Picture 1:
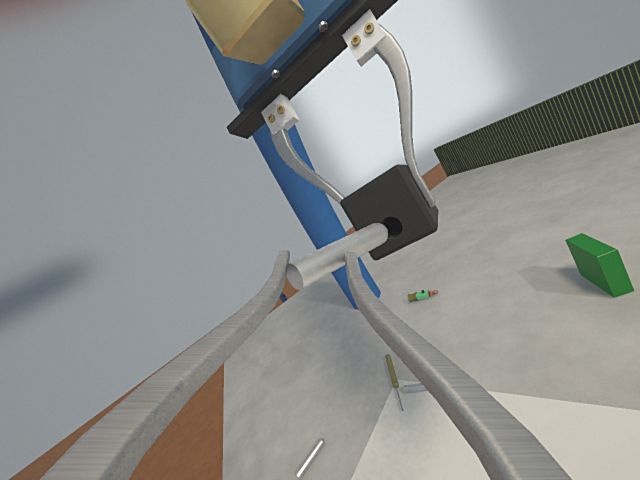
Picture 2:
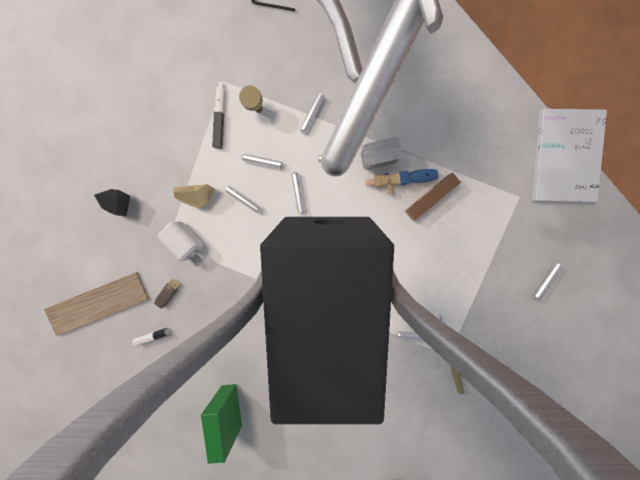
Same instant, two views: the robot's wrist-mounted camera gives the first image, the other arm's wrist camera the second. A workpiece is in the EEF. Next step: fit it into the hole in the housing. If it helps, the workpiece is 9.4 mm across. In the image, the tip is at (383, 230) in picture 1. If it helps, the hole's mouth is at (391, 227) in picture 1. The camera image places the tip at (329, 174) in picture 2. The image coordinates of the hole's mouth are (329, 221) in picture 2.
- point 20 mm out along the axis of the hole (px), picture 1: (383, 237)
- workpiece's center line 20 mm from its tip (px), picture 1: (352, 246)
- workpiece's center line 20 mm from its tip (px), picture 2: (359, 112)
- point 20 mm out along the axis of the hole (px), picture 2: (329, 159)
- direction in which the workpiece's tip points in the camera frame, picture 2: [-0.45, 0.84, 0.31]
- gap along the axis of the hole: 15.3 mm
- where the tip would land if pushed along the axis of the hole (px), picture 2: (329, 222)
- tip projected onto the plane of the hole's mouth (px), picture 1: (389, 224)

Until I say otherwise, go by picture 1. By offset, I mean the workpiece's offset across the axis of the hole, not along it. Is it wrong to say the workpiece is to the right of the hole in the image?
Yes

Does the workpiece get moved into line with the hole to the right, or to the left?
right

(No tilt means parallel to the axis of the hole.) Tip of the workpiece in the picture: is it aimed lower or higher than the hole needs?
higher

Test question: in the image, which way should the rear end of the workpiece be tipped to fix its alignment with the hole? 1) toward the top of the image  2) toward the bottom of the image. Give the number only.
1

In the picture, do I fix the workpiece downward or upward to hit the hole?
Fix it downward in the picture.

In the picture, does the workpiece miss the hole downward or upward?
It misses upward in the picture.

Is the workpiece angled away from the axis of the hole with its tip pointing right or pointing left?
right

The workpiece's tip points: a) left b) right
b
